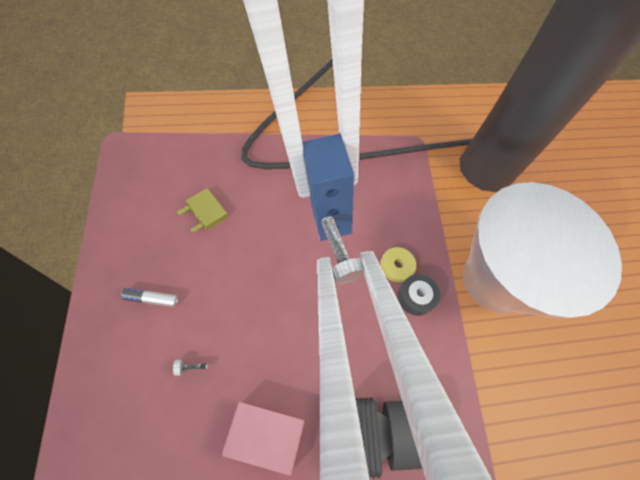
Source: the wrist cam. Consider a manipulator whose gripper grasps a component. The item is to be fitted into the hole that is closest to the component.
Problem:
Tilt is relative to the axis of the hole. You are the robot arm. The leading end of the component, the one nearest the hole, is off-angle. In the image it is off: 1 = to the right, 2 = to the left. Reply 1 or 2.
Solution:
2
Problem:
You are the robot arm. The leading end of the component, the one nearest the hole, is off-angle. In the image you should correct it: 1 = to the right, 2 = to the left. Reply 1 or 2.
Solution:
1
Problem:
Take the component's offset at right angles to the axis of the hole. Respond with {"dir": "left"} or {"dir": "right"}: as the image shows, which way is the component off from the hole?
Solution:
{"dir": "left"}
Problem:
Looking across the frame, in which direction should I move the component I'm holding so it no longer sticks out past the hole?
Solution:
To the right.
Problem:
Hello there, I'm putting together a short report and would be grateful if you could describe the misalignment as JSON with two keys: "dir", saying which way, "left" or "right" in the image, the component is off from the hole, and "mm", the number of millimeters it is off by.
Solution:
{"dir": "left", "mm": 3.2}
